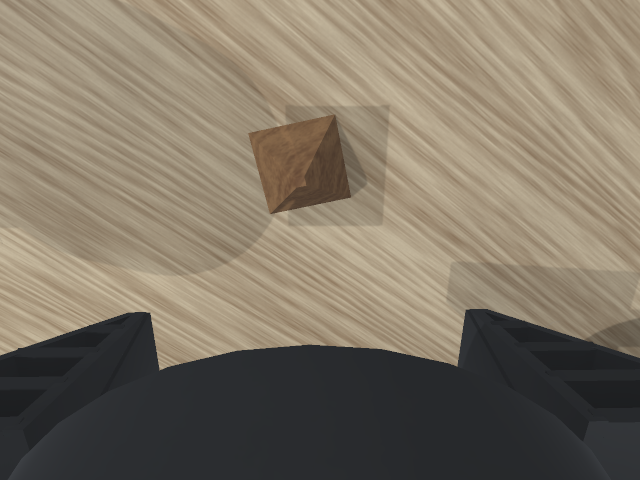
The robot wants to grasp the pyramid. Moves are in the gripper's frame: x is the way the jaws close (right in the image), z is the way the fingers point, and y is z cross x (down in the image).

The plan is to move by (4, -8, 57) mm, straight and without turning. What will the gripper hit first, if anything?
Nothing
